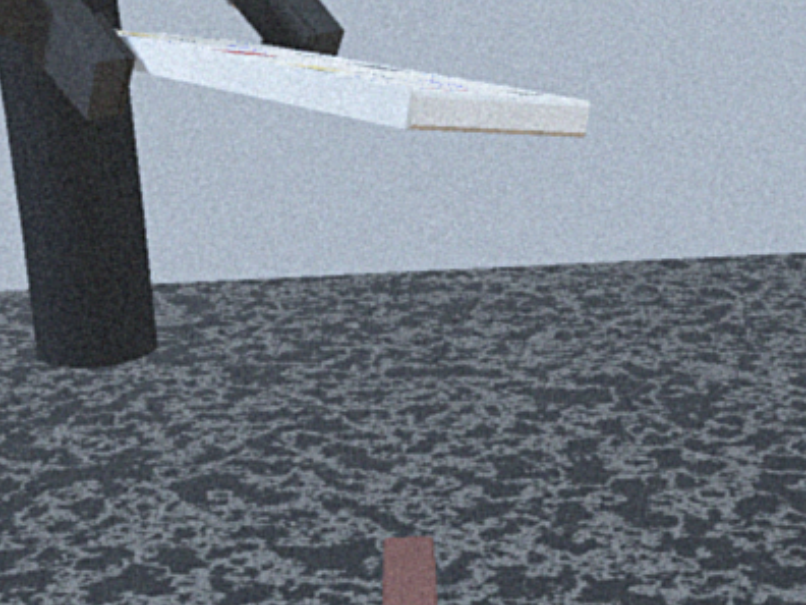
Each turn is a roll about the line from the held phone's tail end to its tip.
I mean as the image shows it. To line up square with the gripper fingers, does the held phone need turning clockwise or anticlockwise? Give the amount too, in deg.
Anticlockwise, 10°
